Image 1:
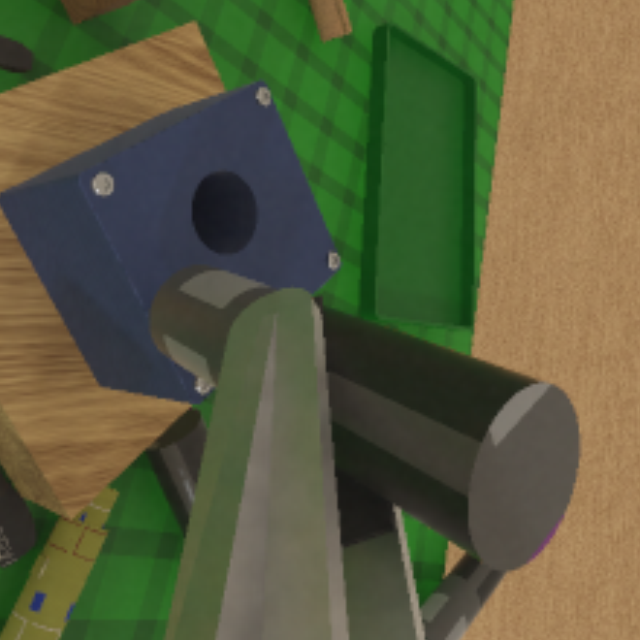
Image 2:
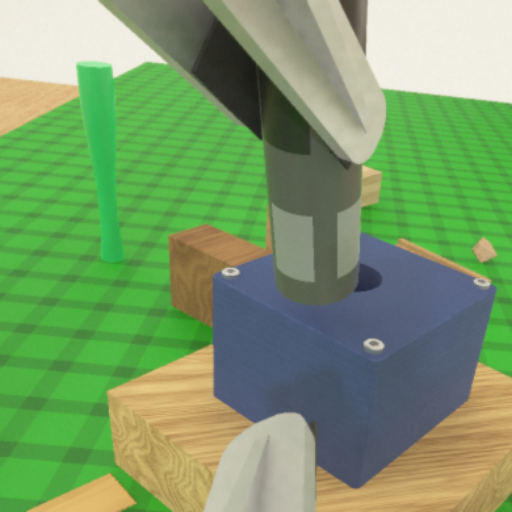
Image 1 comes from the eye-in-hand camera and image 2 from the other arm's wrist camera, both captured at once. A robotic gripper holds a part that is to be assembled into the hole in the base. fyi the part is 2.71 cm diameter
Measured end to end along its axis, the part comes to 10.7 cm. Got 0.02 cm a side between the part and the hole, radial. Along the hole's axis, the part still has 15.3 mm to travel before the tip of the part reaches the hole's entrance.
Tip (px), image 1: [195, 313]
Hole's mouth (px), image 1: [226, 212]
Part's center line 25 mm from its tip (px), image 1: [242, 335]
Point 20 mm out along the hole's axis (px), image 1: [267, 207]
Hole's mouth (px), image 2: [347, 275]
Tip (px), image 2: [316, 277]
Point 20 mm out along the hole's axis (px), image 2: [353, 226]
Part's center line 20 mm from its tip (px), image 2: [315, 225]
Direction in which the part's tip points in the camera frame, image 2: [-0.01, 0.70, 0.72]
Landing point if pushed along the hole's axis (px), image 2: [312, 318]
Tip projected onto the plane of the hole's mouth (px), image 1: [163, 312]

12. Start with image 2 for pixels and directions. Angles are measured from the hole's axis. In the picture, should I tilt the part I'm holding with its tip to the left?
Yes

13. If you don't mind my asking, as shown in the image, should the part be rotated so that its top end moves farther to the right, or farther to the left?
Its top end should move 4.8° farther to the right.

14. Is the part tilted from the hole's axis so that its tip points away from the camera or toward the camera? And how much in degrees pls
Away, 13.6°

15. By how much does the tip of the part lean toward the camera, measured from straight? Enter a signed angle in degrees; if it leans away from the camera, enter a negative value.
-13.6°

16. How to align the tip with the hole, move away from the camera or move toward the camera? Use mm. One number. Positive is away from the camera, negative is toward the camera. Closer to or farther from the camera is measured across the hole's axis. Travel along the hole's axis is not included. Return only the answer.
37

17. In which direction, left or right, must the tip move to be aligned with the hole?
Right

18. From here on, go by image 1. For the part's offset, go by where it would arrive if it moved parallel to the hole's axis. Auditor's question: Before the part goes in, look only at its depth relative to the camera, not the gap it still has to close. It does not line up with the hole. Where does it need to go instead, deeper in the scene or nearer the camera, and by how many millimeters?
Deeper in the scene, 25 mm
